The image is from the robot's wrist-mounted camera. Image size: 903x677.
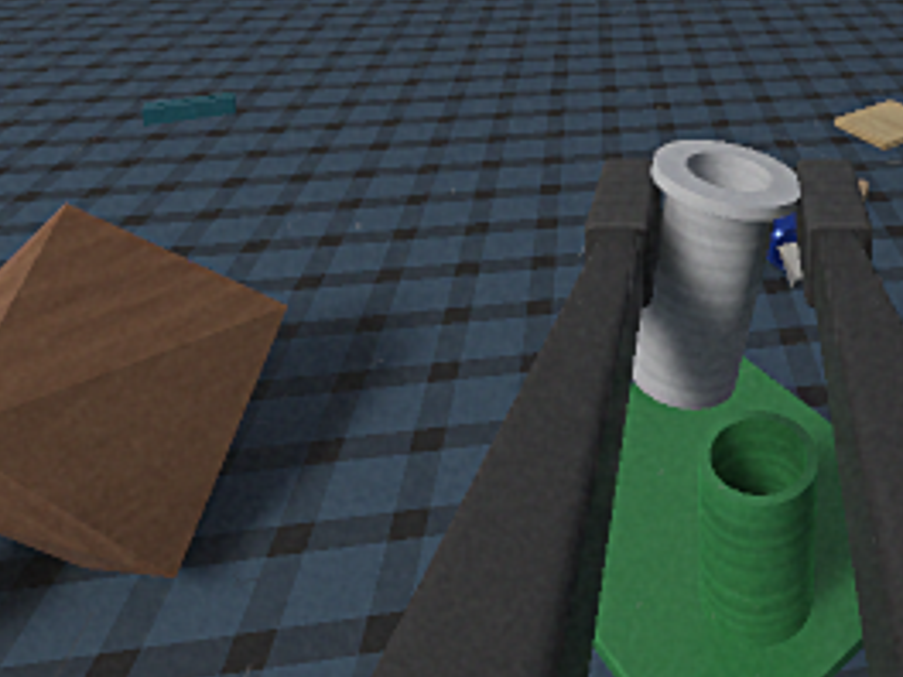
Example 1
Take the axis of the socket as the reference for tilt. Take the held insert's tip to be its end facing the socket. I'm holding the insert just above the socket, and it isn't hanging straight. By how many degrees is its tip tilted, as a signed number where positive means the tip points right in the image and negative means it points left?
-12°
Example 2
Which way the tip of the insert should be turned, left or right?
It should be turned to the right.
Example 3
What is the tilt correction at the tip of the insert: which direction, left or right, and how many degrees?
Right, 12°
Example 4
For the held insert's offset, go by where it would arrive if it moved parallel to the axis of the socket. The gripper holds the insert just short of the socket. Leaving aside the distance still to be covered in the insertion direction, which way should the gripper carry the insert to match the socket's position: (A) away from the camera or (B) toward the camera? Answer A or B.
A
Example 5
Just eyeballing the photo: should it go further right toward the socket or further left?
It should go further right.
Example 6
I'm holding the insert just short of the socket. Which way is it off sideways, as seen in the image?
Left.
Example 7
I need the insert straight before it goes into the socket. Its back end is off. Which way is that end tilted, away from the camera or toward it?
Away from the camera.
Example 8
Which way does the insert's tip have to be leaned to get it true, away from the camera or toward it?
Away
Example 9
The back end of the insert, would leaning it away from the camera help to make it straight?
No
